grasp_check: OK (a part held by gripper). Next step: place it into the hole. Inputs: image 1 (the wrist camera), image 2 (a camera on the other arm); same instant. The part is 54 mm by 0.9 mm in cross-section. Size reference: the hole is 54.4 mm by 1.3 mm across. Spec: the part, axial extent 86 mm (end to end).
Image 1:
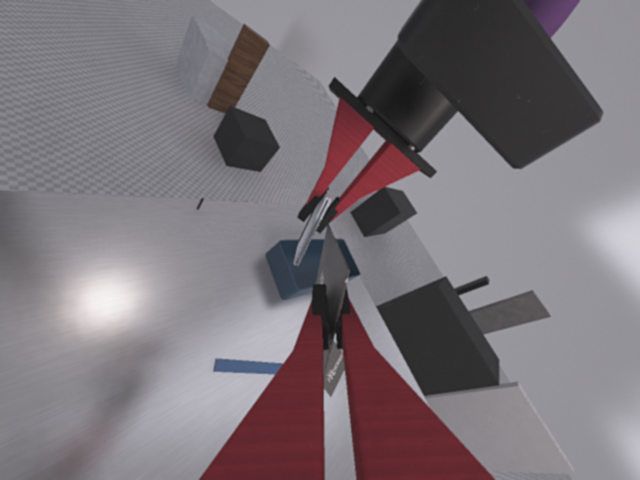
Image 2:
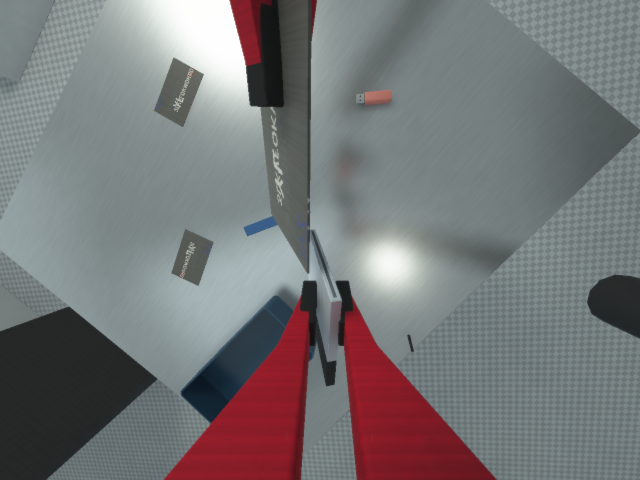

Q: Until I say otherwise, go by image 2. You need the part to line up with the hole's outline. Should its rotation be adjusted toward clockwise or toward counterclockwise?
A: It should be adjusted toward clockwise.

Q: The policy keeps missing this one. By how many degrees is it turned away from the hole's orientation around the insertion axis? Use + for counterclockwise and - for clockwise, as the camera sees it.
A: 15°

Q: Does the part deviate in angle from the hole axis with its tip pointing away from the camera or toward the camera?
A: away

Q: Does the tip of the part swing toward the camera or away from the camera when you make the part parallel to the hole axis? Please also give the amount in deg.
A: toward, 7°

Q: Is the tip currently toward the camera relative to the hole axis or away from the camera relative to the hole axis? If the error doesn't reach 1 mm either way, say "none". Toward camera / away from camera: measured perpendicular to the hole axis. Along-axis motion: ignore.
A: away

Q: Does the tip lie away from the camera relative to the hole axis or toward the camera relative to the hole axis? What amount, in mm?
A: away, 12 mm

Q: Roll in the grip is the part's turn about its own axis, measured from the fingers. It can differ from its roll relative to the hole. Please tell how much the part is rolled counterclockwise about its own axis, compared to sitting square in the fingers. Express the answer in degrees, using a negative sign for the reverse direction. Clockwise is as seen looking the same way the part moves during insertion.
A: -13

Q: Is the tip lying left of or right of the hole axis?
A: left

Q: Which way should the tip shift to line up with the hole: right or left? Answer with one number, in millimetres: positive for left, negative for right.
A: -16

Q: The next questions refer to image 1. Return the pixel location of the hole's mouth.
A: (311, 233)

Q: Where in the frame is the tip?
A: (321, 258)

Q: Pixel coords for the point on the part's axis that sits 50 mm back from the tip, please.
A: (326, 290)

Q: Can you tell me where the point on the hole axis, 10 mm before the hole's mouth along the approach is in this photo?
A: (310, 238)

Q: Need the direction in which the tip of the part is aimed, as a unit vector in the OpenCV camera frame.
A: [-0.07, -0.26, 0.96]

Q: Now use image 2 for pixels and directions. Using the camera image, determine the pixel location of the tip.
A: (287, 239)

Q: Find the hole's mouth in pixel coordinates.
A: (321, 256)

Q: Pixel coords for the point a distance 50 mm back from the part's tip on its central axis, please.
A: (280, 130)

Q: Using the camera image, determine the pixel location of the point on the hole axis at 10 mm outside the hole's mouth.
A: (321, 238)

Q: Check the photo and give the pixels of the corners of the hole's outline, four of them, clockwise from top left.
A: (311, 231), (313, 231), (336, 295), (333, 295)

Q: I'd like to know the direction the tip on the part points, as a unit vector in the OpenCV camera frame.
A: [-0.04, 0.81, 0.58]

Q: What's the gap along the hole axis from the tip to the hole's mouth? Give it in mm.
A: 3 mm

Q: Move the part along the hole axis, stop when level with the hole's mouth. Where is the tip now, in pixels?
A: (287, 244)

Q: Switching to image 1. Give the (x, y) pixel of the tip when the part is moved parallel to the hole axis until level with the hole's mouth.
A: (321, 256)

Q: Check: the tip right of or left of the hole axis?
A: right
